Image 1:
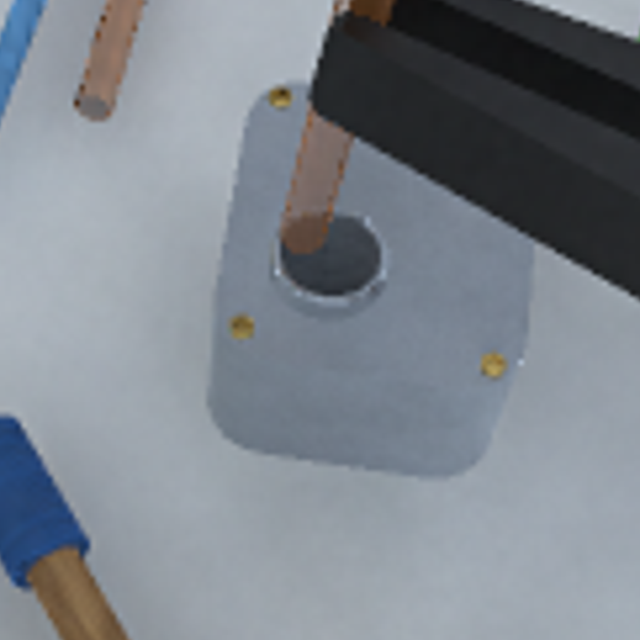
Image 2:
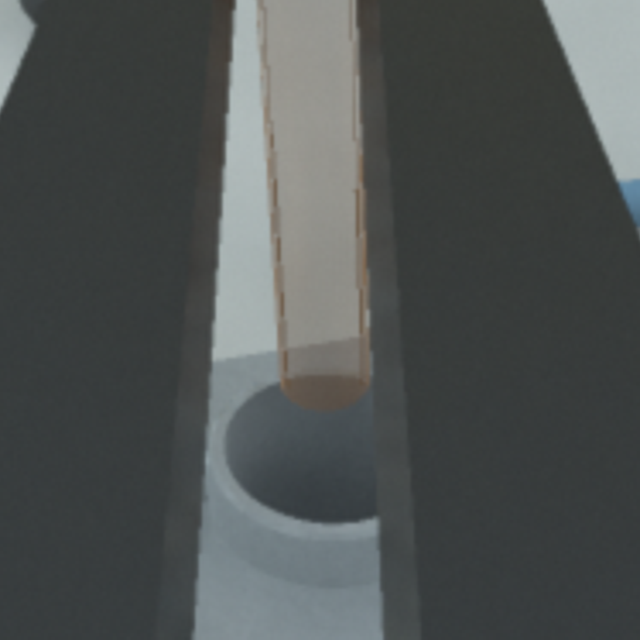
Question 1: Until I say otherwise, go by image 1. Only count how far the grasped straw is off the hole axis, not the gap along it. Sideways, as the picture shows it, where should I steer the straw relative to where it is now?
Further right

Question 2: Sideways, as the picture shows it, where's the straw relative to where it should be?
Too far left

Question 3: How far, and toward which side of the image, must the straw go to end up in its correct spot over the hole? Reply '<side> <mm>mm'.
right 5.3mm

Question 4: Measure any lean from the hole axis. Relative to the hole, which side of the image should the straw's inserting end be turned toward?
Right

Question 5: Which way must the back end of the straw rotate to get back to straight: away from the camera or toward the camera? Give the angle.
Away from the camera, 4°

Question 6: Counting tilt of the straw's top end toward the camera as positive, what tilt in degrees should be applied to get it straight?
-4°

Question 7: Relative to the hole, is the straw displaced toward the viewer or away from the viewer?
Away from the viewer
